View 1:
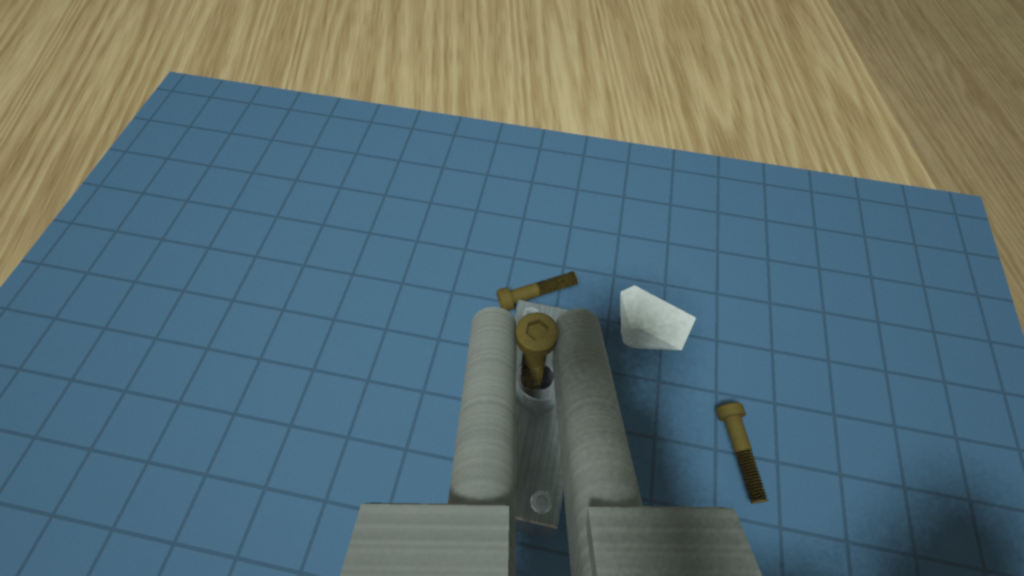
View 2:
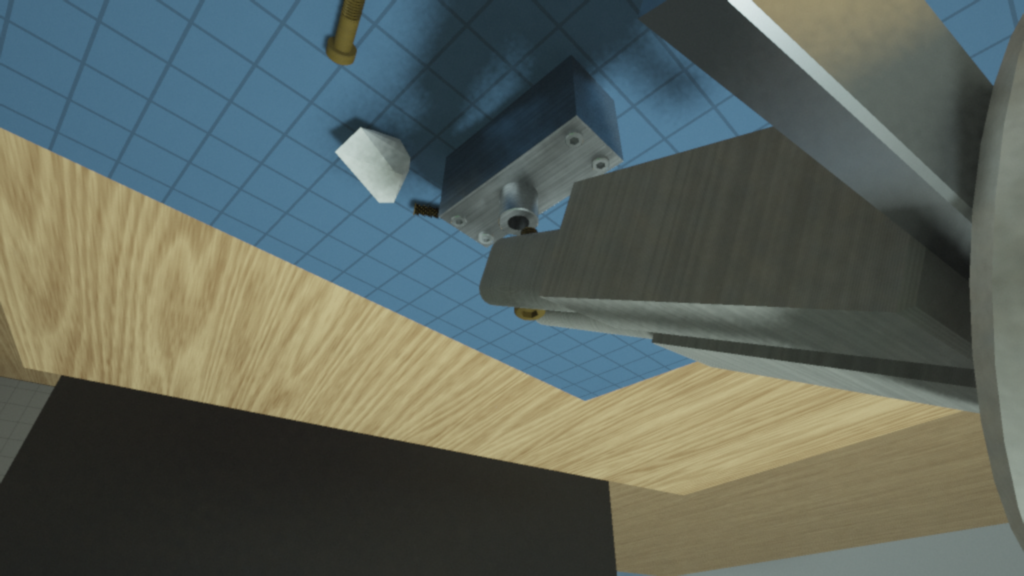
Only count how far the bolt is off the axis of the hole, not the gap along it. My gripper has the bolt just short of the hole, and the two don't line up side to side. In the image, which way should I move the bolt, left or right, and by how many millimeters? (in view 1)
Right, 2.3 mm

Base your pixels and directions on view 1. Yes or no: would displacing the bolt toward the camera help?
No
